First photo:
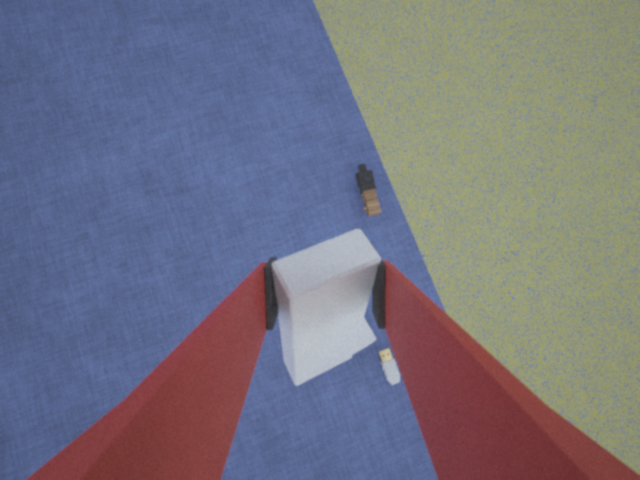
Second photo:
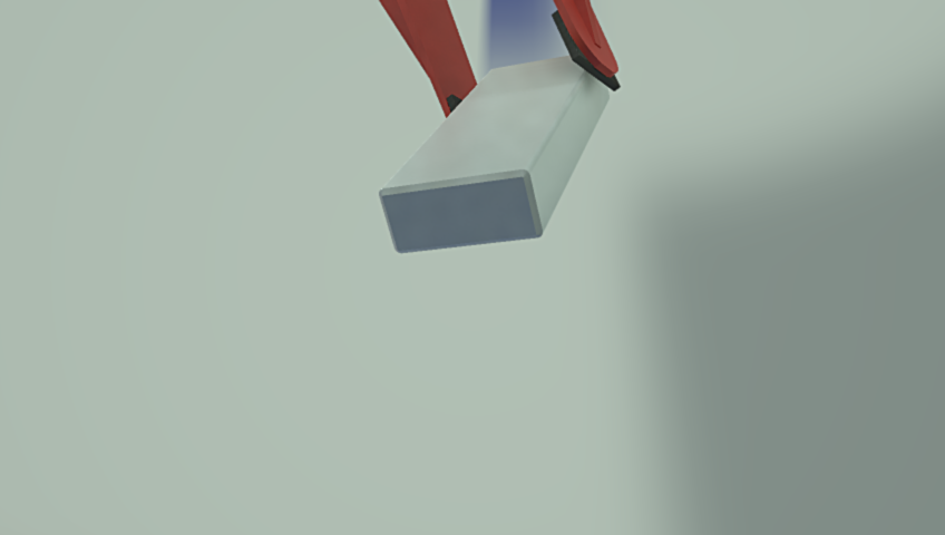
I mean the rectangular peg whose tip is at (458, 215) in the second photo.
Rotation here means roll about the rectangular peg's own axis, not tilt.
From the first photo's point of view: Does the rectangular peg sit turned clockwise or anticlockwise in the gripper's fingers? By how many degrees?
27° anticlockwise
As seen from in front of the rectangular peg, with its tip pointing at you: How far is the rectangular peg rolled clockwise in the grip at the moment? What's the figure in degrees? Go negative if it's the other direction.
27
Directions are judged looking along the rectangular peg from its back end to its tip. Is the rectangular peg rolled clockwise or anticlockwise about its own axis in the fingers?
anticlockwise
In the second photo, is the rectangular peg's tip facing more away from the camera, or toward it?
toward
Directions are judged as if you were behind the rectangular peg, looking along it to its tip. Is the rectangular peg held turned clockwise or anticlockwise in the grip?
anticlockwise
